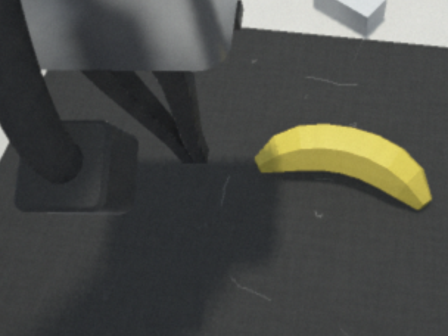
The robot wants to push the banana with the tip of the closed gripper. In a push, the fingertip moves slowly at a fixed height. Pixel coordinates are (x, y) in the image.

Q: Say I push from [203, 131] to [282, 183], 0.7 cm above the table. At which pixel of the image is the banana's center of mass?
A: [345, 156]

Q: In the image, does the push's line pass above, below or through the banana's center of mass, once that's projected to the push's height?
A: Below it

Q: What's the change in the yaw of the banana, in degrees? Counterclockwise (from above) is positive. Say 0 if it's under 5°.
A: 17
